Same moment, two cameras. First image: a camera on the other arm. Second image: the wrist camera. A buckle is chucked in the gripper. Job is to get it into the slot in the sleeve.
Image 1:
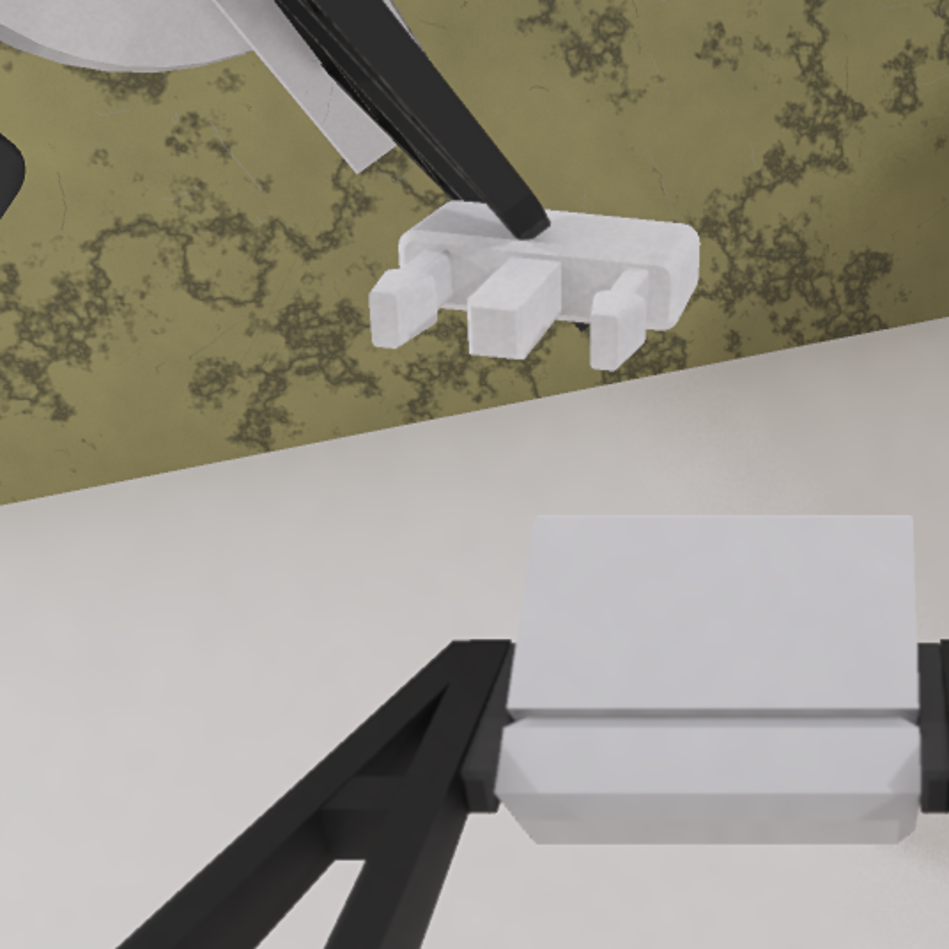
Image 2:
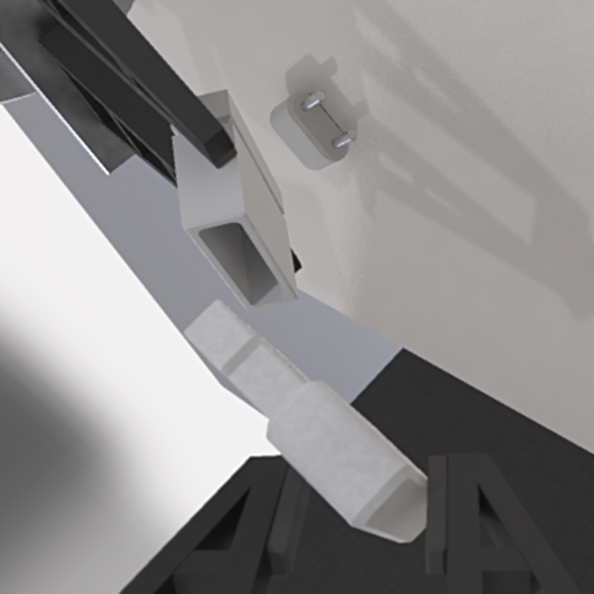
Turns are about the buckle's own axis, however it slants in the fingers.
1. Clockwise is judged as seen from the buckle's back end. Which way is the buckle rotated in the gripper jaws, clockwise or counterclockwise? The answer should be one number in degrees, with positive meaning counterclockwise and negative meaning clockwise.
10
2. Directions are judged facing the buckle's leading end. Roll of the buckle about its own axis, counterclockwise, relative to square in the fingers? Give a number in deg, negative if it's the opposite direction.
-10
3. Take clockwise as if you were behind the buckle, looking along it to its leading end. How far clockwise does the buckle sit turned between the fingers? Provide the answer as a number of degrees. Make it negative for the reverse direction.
-10
